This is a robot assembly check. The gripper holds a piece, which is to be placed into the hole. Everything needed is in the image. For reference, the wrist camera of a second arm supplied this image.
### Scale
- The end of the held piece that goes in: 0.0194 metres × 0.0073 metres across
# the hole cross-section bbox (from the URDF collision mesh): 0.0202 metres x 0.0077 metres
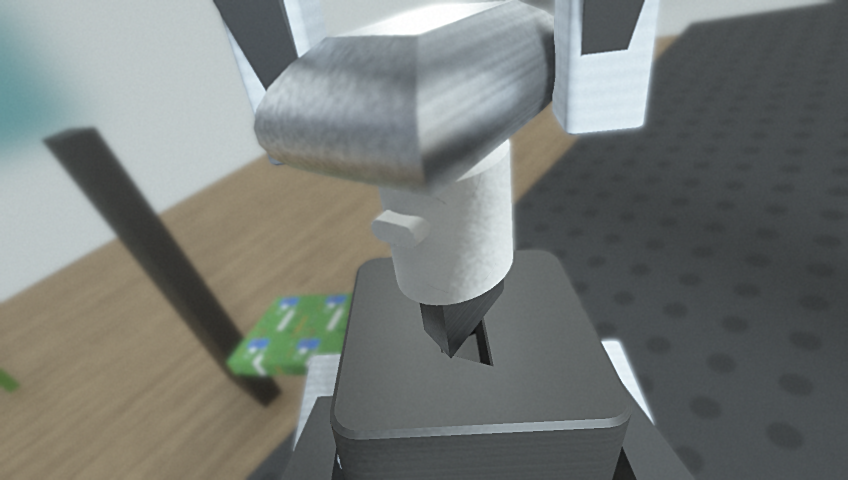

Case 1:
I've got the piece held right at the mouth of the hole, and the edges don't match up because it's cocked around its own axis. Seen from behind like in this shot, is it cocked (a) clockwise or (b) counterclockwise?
a
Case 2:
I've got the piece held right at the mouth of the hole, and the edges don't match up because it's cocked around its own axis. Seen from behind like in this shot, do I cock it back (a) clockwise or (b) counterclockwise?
b
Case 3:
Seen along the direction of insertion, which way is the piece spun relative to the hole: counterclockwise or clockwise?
It's spun clockwise.
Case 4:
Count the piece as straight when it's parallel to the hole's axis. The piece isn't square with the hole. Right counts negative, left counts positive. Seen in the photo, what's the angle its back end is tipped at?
5°
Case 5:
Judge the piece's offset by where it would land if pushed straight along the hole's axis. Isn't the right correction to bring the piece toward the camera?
No
